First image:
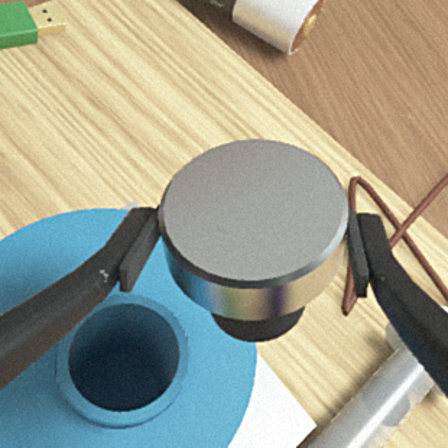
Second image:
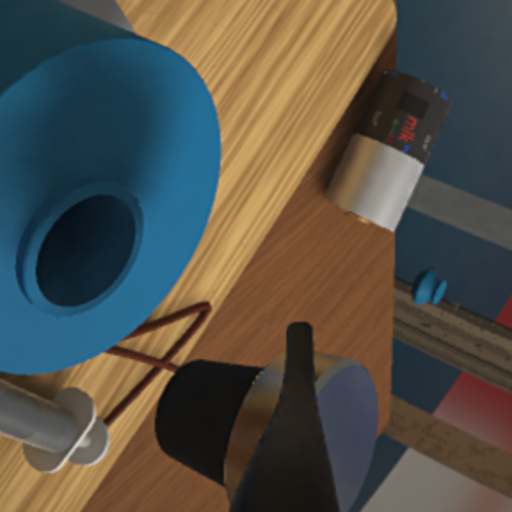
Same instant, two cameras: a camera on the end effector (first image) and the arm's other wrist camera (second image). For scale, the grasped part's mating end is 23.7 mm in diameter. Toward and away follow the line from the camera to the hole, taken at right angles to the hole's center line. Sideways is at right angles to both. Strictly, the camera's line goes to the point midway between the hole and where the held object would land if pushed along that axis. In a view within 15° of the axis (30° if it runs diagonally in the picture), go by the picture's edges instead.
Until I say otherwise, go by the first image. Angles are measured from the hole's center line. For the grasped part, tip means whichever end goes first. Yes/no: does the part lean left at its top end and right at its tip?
yes

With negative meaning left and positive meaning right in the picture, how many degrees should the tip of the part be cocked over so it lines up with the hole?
-17°

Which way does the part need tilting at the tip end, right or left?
Left

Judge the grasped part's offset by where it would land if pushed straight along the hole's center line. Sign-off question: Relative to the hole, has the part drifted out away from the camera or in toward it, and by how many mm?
Out away from the camera, 11.3 mm

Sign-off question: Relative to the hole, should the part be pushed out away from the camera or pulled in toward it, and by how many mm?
In toward the camera, 11.3 mm

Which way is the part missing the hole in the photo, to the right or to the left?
It's missing it to the right.

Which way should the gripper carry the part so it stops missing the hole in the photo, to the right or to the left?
It should carry it to the left.
